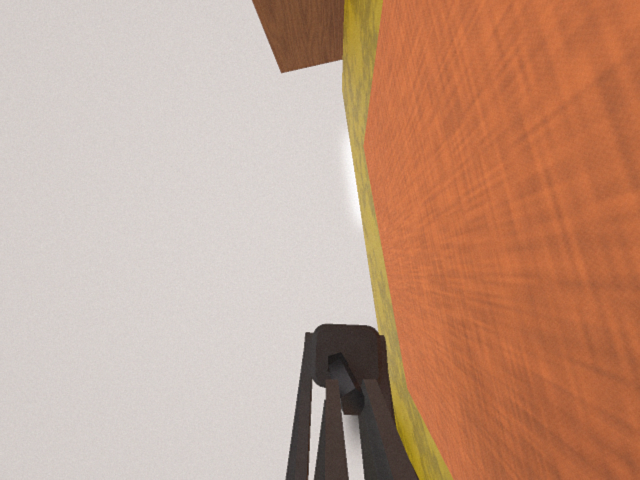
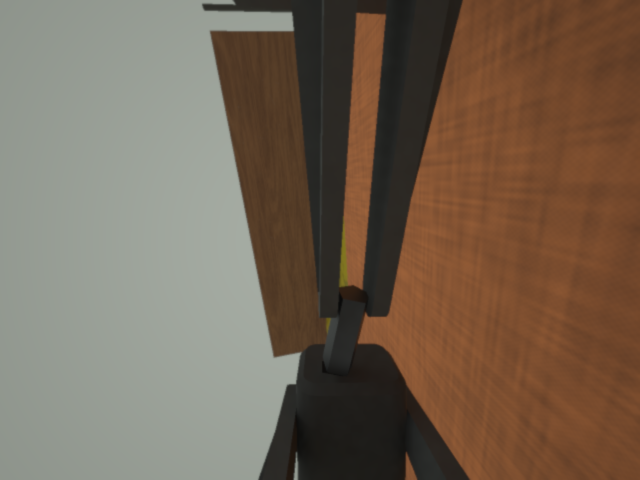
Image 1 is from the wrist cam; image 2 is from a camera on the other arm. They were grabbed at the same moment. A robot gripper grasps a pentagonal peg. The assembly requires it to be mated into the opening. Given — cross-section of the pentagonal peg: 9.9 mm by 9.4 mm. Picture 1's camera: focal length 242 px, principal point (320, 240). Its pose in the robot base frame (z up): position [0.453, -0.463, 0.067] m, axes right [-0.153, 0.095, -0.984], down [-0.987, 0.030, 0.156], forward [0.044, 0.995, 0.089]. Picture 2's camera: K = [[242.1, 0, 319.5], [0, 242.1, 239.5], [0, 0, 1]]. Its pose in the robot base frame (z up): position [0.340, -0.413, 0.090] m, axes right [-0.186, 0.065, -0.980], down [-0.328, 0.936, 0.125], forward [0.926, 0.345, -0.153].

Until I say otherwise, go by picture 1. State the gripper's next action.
Tilt the pentagonal peg's rear end 9.2 deg left and 15.0 deg up in the image, pivoting on its tip. Turn it 12.9 deg clockwise, as seen from its rear end. Move the pentagonal peg 0.0021 m up in the image. Then guide it straight in.
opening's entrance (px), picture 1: (337, 363)
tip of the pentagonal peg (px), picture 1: (338, 369)
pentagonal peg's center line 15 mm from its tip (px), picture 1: (346, 387)
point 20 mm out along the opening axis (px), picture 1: (339, 372)
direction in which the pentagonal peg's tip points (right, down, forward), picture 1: [-0.13, 0.06, 0.99]
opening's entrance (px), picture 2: (335, 366)
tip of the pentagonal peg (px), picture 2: (337, 363)
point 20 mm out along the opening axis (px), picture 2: (335, 306)
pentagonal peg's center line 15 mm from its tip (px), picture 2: (346, 324)
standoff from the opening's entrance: 0.0021 m
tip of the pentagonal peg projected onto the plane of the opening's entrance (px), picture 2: (337, 370)
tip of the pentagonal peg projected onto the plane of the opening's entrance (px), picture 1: (338, 368)
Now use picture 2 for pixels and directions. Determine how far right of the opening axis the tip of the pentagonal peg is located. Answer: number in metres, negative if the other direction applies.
+0.0006
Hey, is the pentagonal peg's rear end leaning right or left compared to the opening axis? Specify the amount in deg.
10.8 deg right
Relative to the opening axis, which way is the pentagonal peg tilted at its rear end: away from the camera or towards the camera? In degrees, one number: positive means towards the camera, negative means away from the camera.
+14.2
